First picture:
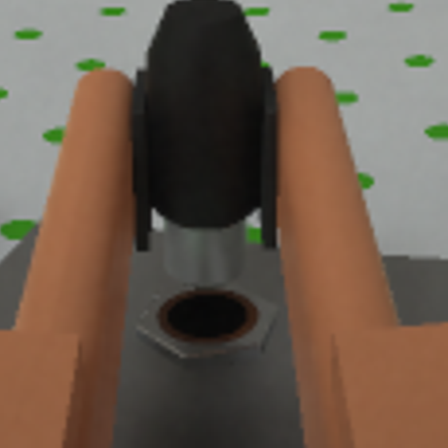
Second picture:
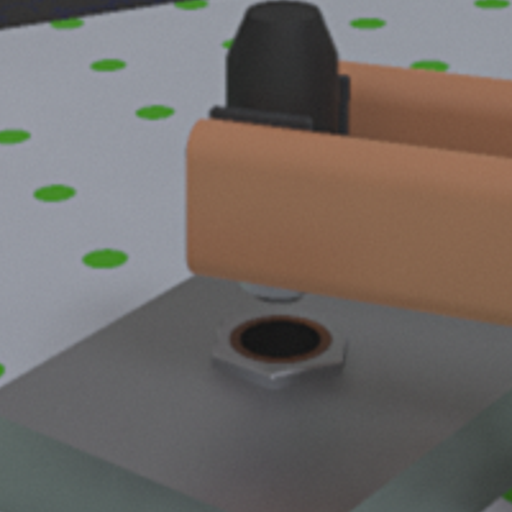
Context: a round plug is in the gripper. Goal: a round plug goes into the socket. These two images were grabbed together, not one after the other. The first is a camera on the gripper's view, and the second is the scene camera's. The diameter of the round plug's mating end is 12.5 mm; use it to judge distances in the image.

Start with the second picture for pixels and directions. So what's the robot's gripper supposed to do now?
It's lined up and straight, so guide it straight in.
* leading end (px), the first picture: (206, 273)
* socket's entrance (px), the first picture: (207, 315)
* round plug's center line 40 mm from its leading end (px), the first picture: (203, 43)
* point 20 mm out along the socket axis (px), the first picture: (204, 211)
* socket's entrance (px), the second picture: (280, 339)
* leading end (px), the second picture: (279, 291)
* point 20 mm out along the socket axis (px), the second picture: (278, 222)
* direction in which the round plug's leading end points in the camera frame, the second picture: [0.04, 0.91, 0.40]
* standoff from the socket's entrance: 8 mm
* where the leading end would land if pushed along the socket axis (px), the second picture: (279, 338)
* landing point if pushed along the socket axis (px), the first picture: (207, 315)
